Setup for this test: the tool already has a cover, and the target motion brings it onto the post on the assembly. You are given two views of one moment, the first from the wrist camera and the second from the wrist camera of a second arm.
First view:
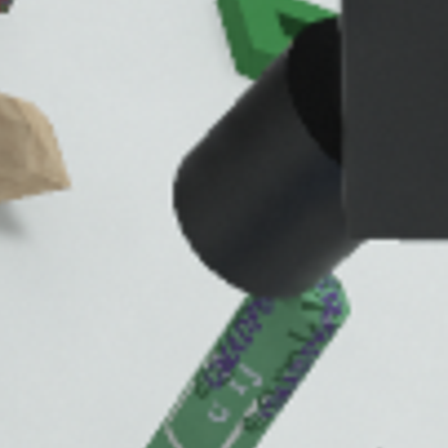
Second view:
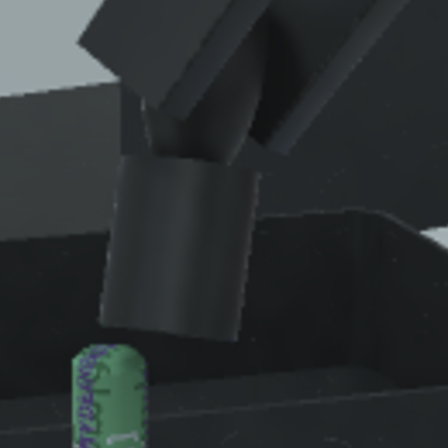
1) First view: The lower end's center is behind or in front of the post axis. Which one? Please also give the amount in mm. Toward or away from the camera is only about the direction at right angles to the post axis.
3.3 mm in front

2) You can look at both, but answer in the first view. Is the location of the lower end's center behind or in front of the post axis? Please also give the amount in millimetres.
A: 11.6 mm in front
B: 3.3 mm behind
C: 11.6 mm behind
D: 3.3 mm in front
D

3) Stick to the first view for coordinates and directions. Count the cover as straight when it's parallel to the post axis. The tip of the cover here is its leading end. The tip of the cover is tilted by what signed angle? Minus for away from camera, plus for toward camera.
-17.2°

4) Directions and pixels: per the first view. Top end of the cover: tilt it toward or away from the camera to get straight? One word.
away

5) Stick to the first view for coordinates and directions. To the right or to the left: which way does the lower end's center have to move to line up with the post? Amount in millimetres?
8.1 mm right

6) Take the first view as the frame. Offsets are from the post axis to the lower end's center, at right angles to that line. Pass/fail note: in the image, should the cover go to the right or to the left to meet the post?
To the right

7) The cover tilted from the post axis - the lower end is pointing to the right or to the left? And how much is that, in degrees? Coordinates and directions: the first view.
9.2 degrees left

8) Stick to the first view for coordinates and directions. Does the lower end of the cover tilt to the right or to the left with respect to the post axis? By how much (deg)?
9.2 degrees left
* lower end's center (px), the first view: (253, 218)
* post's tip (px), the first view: (313, 281)
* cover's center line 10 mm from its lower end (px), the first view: (307, 165)
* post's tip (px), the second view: (108, 353)
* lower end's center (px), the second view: (167, 333)
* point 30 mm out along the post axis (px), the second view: (104, 121)
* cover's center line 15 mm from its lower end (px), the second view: (183, 213)
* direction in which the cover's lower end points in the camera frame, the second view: [-0.13, 0.99, 0.02]
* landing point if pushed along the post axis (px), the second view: (167, 364)
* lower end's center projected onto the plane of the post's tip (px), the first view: (233, 249)
